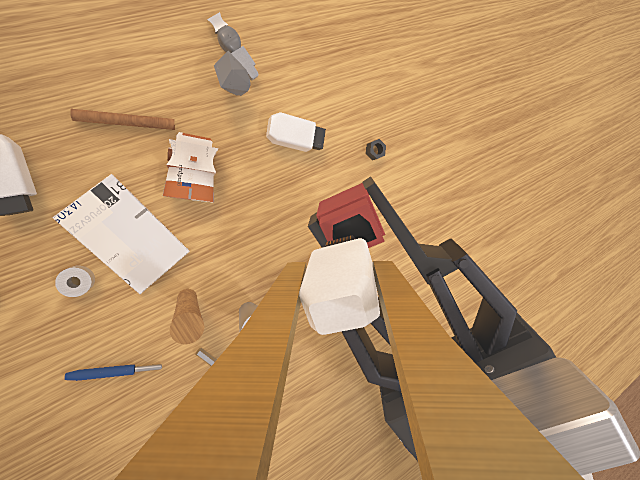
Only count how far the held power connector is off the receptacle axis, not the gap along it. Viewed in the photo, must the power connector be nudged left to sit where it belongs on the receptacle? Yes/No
No
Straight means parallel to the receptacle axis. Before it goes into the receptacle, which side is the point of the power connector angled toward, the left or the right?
It's angled toward the right.
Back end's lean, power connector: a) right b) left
b
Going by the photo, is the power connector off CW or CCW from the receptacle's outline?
It's off 7° CW.
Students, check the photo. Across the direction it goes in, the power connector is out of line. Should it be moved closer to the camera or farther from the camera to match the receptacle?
Closer
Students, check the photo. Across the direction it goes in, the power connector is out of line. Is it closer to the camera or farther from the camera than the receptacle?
Farther
